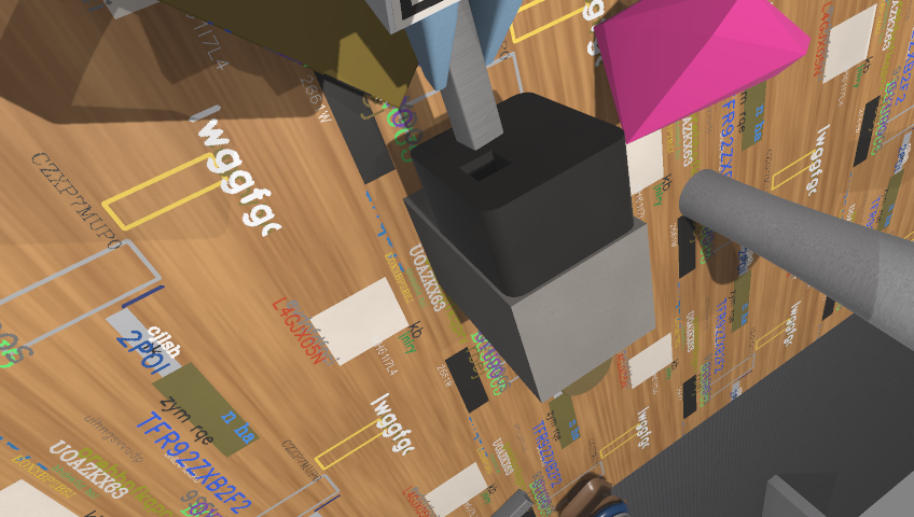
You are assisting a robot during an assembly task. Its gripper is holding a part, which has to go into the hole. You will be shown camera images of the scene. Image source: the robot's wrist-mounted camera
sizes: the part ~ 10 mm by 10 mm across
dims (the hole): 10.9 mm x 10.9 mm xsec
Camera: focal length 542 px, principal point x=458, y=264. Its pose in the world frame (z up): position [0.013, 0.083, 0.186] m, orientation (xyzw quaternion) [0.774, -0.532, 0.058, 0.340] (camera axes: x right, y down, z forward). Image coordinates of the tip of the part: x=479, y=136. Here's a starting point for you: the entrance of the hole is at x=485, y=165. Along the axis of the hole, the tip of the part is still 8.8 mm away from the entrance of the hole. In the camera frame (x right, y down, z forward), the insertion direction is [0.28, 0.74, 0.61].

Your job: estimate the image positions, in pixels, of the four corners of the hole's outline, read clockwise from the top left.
x=460, y=167, x=491, y=151, x=511, y=162, x=478, y=180
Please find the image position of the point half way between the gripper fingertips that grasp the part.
x=458, y=70
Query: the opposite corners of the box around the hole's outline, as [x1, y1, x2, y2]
[460, 151, 511, 180]
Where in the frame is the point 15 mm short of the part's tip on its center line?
x=464, y=86
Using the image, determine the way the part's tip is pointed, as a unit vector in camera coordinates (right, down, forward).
[0.28, 0.71, 0.65]
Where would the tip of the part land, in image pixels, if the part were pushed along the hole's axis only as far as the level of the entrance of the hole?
x=487, y=163
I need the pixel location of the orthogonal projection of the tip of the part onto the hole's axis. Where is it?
x=477, y=138
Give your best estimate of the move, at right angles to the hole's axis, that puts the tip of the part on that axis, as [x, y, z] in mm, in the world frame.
[-0.7, 0.6, 0.3]
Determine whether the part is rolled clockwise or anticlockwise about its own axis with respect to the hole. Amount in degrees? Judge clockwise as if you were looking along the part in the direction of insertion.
5° anticlockwise
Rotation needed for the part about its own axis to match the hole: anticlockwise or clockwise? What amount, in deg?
5° clockwise
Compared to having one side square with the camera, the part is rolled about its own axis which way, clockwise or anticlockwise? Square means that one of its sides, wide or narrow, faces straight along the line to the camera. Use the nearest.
anticlockwise
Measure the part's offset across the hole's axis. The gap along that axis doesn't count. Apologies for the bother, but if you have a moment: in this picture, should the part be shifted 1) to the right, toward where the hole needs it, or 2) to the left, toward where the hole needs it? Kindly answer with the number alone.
2
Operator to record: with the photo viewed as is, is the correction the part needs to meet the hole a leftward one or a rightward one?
Leftward
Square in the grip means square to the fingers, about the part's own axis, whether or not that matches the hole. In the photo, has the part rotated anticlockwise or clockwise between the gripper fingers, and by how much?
It has rotated 5° anticlockwise between the fingers.
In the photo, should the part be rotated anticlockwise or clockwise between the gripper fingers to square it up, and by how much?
It should be rotated 5° clockwise between the fingers.
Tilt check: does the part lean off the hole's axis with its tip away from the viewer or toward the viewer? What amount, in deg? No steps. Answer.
2° away
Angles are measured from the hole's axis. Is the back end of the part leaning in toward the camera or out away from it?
toward
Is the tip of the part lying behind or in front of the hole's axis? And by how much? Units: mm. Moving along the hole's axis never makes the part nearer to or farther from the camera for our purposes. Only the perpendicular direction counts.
1 mm behind
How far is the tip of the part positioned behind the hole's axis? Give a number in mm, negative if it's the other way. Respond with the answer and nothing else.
1
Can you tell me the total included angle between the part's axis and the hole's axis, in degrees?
3
